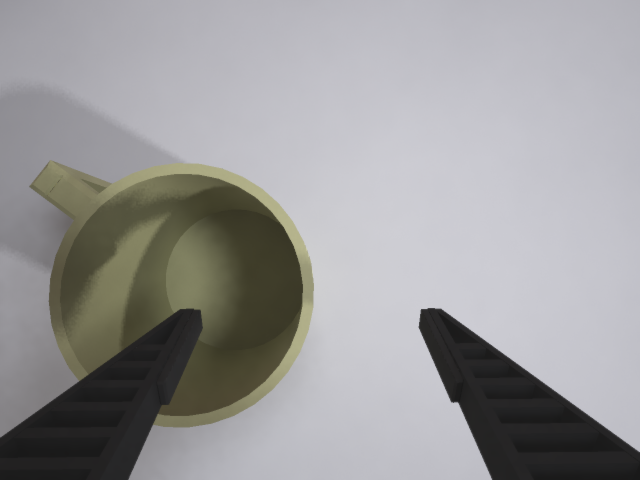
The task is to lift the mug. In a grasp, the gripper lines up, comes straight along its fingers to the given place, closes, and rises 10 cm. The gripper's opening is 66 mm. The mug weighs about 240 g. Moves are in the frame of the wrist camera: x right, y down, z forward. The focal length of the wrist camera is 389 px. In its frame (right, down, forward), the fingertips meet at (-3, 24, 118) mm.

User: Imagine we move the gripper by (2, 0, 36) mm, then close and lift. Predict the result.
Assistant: It's held firmly, and lifts cleanly.

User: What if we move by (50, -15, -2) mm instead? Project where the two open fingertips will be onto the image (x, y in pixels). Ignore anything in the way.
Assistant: (368, 270) and (587, 270)

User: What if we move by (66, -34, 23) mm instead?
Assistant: (405, 210) and (585, 211)
